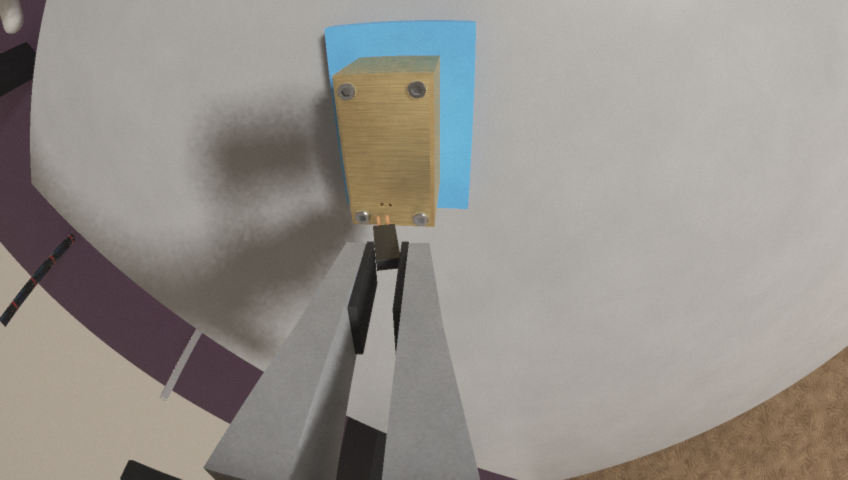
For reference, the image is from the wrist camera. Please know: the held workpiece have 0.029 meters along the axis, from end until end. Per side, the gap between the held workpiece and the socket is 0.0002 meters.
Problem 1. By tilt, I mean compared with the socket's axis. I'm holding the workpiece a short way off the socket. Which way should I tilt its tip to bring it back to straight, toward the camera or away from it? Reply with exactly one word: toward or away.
toward
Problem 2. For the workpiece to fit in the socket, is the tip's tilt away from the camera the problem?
Yes
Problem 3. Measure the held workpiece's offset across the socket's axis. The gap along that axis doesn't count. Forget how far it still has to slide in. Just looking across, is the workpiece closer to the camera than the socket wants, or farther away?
farther away
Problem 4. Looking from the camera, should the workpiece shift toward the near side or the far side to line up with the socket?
Near side
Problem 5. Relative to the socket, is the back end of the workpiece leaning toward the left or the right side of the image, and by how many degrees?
Toward the right side, 13 degrees
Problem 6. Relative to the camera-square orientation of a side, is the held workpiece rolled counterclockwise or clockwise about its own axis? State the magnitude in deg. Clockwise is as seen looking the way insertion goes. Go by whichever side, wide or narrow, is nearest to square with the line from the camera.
clockwise, 2°
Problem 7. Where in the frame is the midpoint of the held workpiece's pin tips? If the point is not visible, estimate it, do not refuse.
[382, 217]
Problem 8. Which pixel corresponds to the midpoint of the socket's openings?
[385, 205]
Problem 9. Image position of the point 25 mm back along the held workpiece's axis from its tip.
[387, 257]
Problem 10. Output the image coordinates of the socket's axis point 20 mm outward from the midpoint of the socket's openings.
[375, 235]
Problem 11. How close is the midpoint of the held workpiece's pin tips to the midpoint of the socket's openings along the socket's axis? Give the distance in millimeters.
7.0 mm
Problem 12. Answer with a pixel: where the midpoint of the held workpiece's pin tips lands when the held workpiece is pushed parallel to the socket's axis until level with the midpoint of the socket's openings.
[385, 207]
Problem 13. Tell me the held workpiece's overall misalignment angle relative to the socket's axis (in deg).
15°
